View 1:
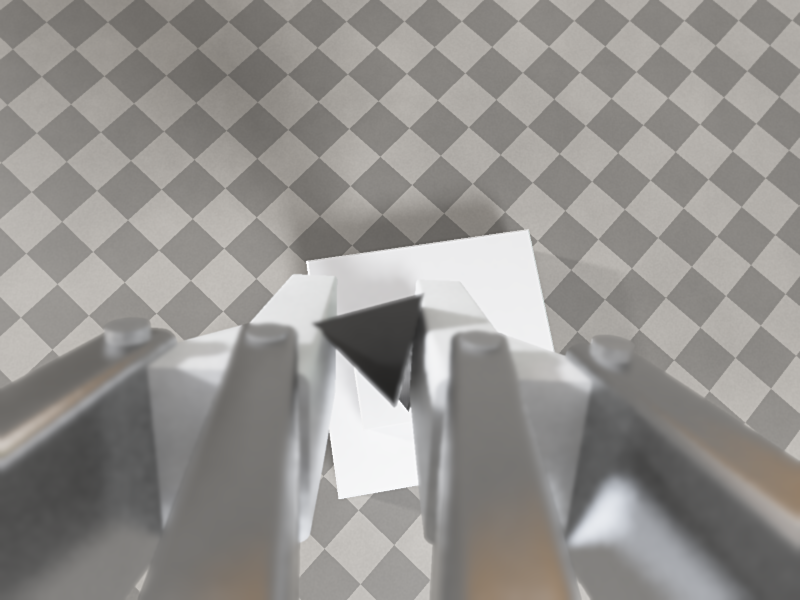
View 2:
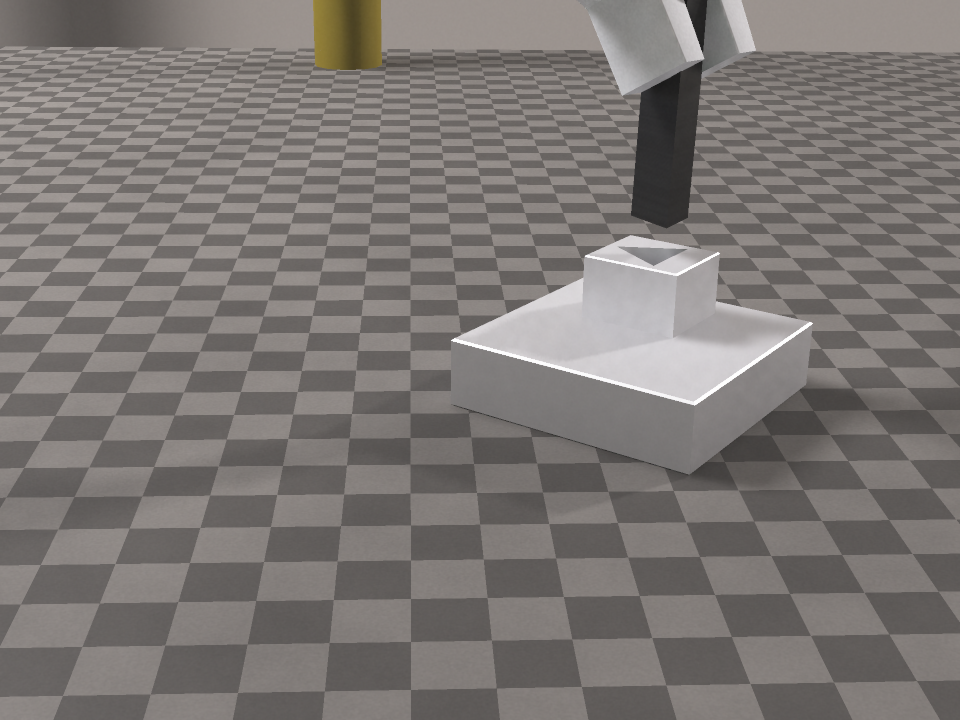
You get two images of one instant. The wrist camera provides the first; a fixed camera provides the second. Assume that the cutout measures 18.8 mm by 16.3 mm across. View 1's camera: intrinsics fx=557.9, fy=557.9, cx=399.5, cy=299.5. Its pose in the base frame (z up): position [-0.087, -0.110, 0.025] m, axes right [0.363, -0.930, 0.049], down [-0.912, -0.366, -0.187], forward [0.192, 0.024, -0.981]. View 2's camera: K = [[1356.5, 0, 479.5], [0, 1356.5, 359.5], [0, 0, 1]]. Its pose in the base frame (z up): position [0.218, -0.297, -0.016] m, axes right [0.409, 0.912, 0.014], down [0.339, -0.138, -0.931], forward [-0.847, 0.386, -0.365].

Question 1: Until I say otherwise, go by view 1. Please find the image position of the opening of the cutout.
(401, 370)

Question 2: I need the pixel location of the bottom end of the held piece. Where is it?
(387, 370)

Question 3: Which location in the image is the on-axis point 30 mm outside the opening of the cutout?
(409, 360)

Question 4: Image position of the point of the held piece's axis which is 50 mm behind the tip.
(380, 351)

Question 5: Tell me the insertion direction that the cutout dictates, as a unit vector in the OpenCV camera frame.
[-0.05, 0.19, 0.98]

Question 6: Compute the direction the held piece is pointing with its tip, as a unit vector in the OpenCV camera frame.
[0.00, 0.18, 0.98]

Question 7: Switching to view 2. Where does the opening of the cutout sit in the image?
(652, 253)

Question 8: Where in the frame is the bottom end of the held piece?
(661, 220)

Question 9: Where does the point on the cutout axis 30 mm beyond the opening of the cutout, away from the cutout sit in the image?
(659, 140)

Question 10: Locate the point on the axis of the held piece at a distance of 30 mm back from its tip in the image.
(672, 105)

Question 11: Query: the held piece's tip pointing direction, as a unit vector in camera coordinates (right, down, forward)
[-0.04, 0.94, 0.33]

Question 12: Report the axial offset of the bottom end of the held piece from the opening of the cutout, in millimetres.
8.2 mm

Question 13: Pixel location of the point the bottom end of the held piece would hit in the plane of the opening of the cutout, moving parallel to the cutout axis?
(659, 250)

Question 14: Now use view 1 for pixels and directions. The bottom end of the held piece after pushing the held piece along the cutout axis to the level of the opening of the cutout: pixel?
(386, 372)

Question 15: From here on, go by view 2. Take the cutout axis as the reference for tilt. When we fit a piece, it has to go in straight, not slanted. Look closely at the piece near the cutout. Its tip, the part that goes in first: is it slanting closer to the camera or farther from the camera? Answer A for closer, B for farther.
A

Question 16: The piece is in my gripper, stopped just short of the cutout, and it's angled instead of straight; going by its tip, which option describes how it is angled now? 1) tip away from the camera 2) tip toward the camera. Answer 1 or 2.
2

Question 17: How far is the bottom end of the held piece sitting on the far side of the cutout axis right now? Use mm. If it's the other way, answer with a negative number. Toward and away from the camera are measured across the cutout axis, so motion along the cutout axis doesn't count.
3.4

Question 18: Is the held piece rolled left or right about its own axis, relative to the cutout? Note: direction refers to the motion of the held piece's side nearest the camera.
Right

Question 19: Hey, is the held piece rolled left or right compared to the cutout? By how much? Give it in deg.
Right, 6 degrees
